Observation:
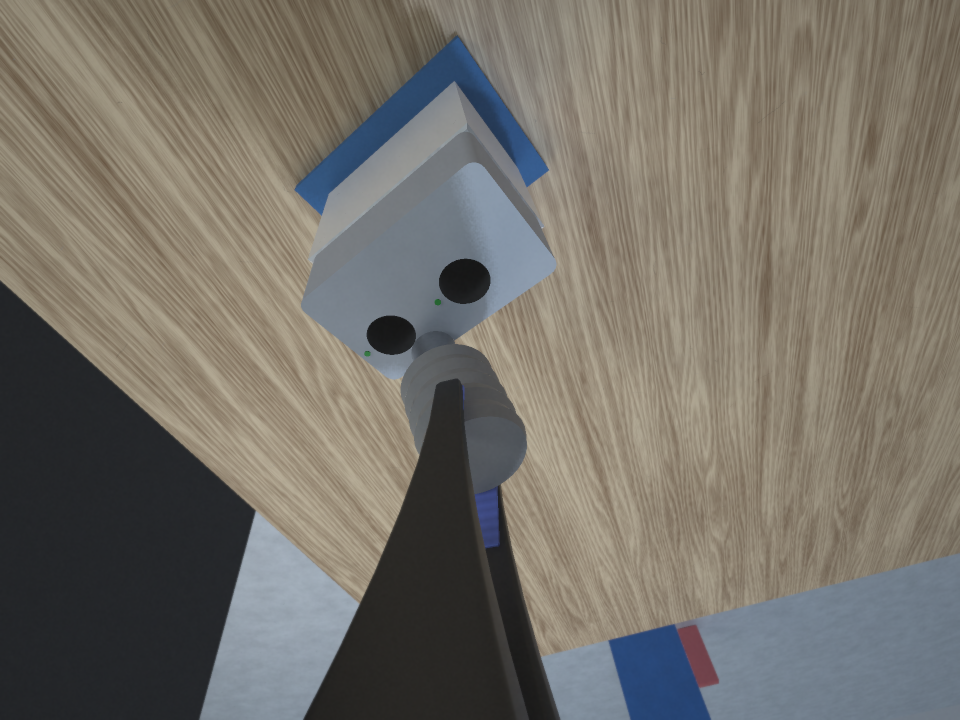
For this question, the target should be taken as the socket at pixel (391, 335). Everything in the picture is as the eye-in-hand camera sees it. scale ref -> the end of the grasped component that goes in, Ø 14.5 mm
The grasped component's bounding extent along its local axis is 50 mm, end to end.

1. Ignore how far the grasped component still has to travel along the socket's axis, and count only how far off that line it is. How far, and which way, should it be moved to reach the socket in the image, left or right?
13.1 mm left

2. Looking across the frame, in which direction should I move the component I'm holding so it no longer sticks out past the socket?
To the left.

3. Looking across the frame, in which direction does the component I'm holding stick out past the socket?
To the right.

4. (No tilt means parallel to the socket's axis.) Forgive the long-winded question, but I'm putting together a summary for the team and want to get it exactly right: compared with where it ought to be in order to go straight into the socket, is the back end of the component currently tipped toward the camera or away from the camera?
Toward

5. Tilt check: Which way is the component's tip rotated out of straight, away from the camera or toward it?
The tip is rotated 6° away from the camera.

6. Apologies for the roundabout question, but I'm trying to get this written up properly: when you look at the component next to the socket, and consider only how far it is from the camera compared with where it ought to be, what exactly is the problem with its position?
It's too far from the camera

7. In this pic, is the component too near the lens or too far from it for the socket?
Too far

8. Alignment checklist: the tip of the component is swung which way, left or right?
left
